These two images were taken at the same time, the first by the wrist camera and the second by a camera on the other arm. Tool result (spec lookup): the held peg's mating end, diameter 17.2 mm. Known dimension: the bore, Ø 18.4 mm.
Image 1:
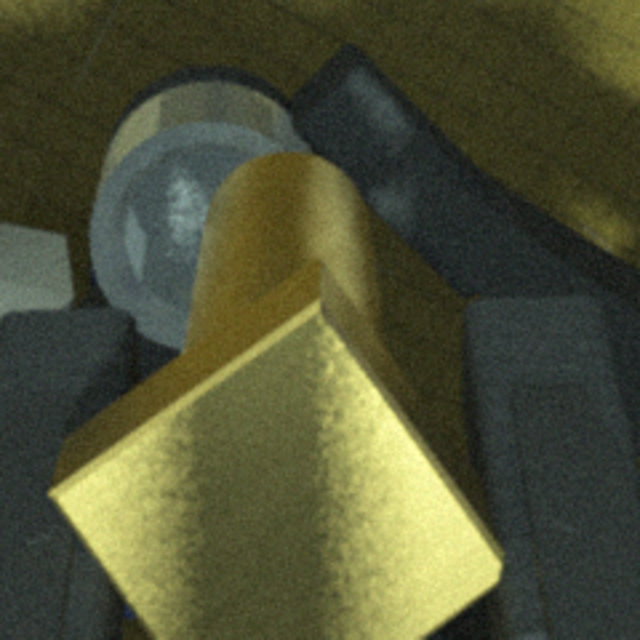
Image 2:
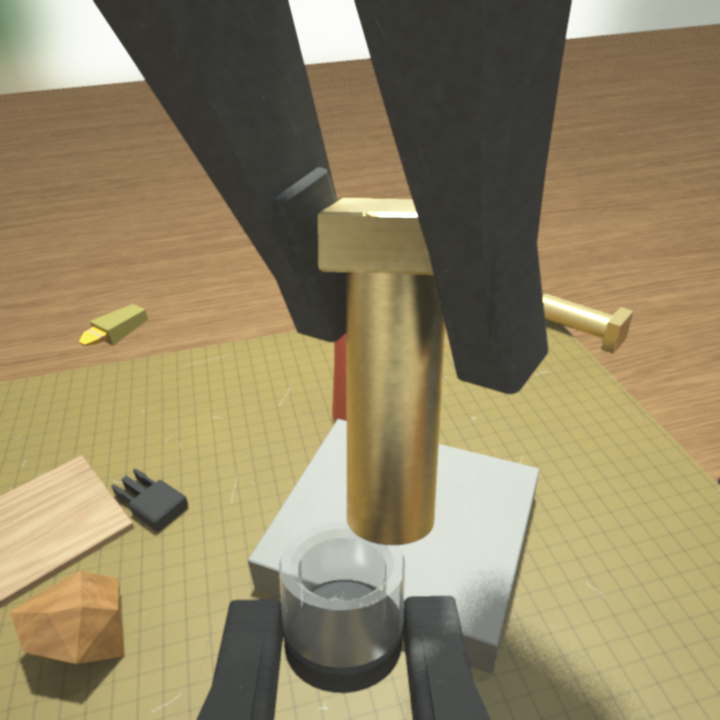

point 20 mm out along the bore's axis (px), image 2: (341, 480)
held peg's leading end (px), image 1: (287, 234)
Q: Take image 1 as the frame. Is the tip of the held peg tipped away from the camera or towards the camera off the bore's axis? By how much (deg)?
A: 3° away
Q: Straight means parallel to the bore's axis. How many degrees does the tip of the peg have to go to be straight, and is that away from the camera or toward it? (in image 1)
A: 3°, toward the camera
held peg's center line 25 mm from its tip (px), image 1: (285, 330)
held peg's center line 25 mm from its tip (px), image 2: (393, 401)
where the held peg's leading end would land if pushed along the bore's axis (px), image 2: (389, 568)
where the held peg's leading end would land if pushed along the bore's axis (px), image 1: (283, 191)
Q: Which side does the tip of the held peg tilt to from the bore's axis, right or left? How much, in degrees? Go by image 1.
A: 2° right
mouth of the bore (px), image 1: (207, 237)
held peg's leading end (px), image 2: (390, 518)
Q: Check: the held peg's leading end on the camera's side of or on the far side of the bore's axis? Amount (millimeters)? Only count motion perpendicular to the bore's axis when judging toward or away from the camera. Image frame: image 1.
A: 4.9 mm to the camera's side
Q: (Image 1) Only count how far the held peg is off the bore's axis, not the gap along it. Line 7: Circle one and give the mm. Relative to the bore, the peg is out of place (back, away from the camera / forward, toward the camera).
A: Forward, toward the camera, 4.9 mm
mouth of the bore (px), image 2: (342, 561)
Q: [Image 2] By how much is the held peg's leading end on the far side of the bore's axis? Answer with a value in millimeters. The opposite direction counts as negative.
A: -1.8
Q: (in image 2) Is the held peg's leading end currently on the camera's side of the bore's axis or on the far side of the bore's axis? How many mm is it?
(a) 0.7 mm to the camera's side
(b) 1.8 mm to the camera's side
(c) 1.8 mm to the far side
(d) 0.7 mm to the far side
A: b
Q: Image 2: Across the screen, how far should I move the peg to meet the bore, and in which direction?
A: 9.6 mm to the left
